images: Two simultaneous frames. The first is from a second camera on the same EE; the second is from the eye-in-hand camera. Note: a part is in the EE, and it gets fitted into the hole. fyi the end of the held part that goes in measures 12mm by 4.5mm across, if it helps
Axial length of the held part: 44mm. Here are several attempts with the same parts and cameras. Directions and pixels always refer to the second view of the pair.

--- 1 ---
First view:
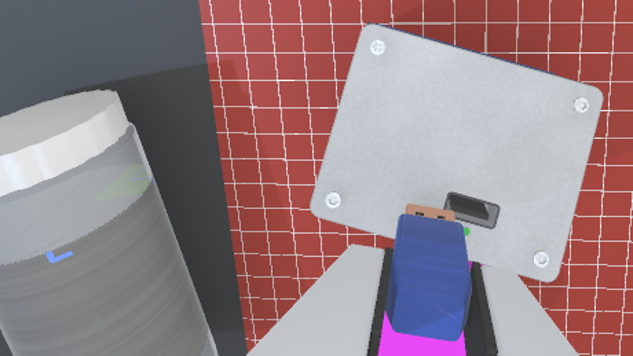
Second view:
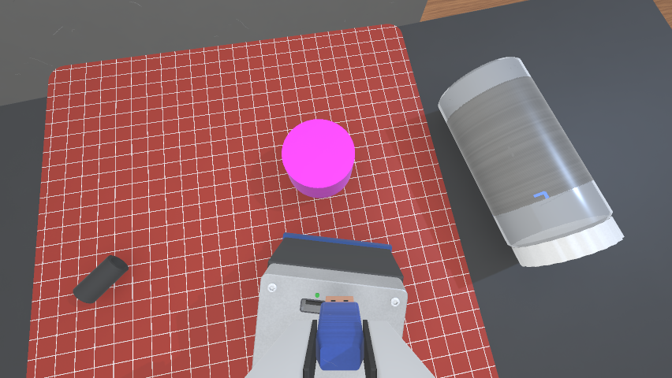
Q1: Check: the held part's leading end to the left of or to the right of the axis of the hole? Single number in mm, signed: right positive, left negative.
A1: 10.0
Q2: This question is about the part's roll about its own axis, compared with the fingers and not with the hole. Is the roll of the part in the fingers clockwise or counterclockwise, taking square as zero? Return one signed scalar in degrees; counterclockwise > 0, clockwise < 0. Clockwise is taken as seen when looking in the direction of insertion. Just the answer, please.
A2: 0.0
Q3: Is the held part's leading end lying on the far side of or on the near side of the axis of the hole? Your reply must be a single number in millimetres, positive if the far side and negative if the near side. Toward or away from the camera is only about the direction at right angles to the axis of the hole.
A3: -3.8
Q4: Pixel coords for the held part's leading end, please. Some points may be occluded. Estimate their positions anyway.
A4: [339, 301]
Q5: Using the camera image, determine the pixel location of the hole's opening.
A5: [315, 306]
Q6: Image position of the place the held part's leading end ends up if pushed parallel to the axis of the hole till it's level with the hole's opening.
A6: [339, 300]

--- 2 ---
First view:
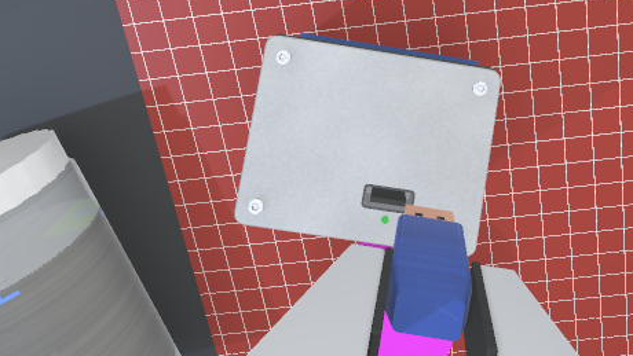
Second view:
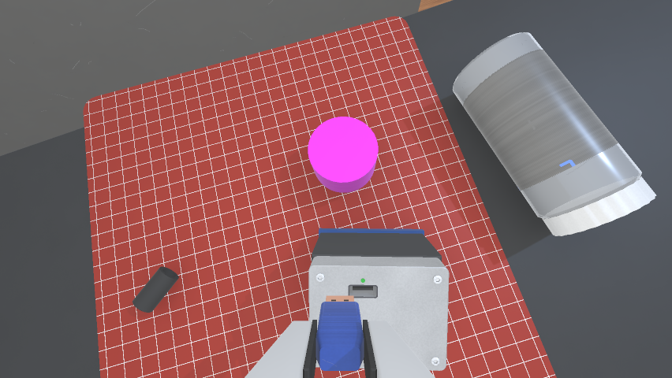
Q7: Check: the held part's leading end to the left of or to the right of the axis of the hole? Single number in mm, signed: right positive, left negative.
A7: -10.3
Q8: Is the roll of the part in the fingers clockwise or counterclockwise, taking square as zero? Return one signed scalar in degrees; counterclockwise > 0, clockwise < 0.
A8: 0.0
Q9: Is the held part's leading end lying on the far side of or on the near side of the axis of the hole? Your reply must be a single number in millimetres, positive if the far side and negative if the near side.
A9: -0.1
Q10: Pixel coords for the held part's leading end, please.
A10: [339, 300]
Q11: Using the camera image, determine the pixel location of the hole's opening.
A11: [362, 291]
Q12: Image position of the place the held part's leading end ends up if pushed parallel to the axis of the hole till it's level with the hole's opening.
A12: [340, 290]
